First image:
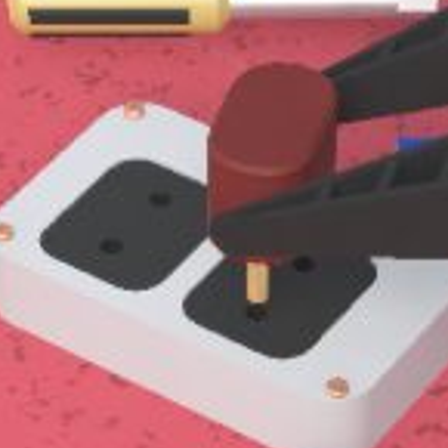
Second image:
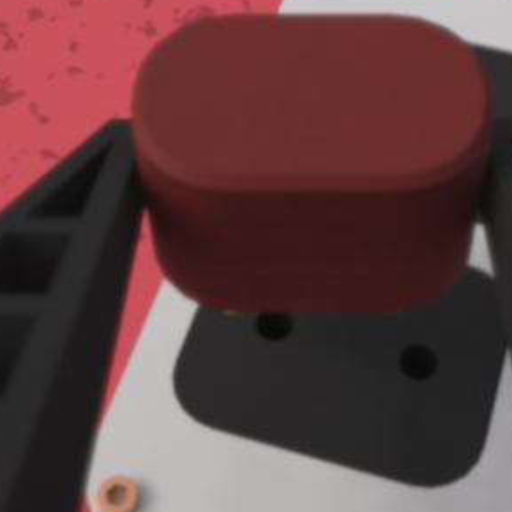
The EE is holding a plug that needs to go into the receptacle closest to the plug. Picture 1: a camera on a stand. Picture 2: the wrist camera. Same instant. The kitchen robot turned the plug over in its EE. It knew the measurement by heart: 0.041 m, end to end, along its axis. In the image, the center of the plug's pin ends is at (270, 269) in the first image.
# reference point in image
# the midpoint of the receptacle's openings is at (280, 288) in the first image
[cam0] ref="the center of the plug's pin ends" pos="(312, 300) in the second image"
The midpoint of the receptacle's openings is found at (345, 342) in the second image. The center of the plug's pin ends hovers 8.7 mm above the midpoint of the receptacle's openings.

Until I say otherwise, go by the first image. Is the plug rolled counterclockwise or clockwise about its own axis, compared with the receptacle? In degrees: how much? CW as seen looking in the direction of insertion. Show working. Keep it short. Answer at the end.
Across its tip, its midline runs from (261, 267) to (279, 271)
Matched to the receptacle, that would run from (262, 265) to (278, 272)
So it's rolled about 17° counterclockwise
Answer: counterclockwise, 17°
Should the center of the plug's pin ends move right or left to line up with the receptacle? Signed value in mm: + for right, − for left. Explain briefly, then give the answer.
Tip at (270, 269), receptacle at (280, 288)
Gap along the axis ≈ 8.7 mm
Pushed straight in, it lands at (270, 299)
Its miss has a component of 10.2 px left
Scale that way ≈ 4.59 px/mm
Offset = 10.2 / 4.59 = 2.2 mm
Answer: 2.2
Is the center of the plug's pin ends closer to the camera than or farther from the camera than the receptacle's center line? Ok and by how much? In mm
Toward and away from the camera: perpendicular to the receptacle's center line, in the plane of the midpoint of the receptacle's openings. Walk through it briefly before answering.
The first image: tip at (270, 269), receptacle at (280, 288)
The second image: tip at (312, 300), receptacle at (345, 342)
Let g be the gap along the axis, d the offset away from the first image's camera, and s the offset to the right in the first image
s ≈ -2.2 mm
In the first image it looks 4.0 mm out along the axis: 0.75 g + 0.66 d = 4.0
In the second image it looks -4.3 mm across the axis (right is positive): 0.95 d + 0.32 s = -4.3
Solving: g = 8.7 mm, d = -3.8 mm
Answer: closer, 3.8 mm
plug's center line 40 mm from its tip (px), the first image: (272, 118)
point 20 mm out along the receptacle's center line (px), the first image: (281, 216)
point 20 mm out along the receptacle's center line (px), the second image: (349, 259)
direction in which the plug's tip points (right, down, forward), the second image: [0.00, 0.63, 0.78]
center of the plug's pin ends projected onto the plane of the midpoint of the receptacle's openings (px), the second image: (312, 334)
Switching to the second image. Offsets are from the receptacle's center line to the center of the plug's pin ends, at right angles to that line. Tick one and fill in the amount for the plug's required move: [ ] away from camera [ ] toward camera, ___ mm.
Toward camera, 1.0 mm
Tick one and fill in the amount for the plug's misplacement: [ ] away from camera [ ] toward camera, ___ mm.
Away from camera, 1.0 mm
